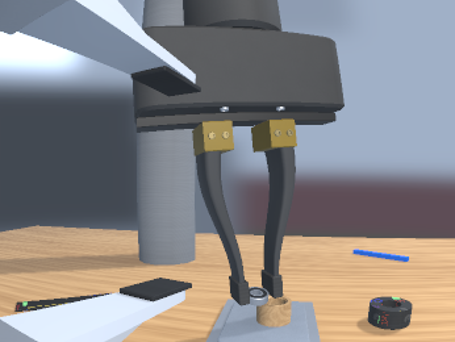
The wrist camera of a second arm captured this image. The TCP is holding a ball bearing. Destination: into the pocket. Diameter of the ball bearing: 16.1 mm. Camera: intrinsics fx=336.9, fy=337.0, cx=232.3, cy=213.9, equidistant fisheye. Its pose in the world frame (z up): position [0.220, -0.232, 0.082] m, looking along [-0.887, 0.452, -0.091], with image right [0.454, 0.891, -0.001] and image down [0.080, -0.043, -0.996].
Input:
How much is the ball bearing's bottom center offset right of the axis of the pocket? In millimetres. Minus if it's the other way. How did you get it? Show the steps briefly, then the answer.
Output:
Bottom at (255, 299), pocket at (274, 300)
Gap along the axis ≈ 2.4 mm
Pushed straight in, it lands at (255, 302)
Its miss has a component of 18.2 px left
Scale that way ≈ 1.5 px/mm
Offset = 18.2 / 1.5 = 12.1 mm
Answer: -12.1
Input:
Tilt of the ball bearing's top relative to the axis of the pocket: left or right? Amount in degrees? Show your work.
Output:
Bottom at (255, 299)
10 mm back along its center line: (257, 286)
If it were straight, that would be at (256, 284)
The difference has a component of 1.3 px right
At about 1.54 px/mm, that's 1.3 / 1.54 = 0.8 mm
Its top leans asin(0.8 / 10) = 5° that way, so its bottom points left
Answer: right, 5°
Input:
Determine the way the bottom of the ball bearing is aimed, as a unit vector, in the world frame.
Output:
[-0.22, 0.04, -0.97]
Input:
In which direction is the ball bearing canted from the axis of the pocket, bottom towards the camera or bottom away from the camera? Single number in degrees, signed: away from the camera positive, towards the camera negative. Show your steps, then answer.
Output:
If it were straight, the ball bearing would be seen about 70° from end-on
It's seen about 58° from end-on
Its top leans 70 - 58 = 12° towards the camera, so its bottom points away from the camera
Answer: 12
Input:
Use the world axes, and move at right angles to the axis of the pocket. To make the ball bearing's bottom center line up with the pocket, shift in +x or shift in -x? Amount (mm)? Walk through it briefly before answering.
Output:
Move right ≈ 12.2 mm, along [0.54, 0.84, 0.00]
Move away from the camera ≈ 4.7 mm, along [-0.84, 0.54, 0.00]
x: 12.2 × 0.54 + 4.7 × -0.84 = 2.6 mm
Answer: +x, 2.6 mm
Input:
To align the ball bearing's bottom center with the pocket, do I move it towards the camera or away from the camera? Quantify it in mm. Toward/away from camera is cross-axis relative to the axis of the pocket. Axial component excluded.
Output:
Unclear from this view: probably between 1.0 mm away and 13.0 mm away. A closer look or another angle would help.
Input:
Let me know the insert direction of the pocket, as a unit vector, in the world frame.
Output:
[0.00, 0.00, -1.00]
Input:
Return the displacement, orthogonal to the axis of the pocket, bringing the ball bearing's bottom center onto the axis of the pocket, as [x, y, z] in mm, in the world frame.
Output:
[2.6, 12.8, 0.0]
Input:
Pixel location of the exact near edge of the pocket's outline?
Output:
(274, 304)
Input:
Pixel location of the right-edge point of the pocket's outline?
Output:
(286, 300)
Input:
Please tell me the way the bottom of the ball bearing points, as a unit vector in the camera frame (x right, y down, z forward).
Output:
[-0.06, 0.95, 0.30]
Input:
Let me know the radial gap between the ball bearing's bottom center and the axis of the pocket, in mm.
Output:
13.0 mm
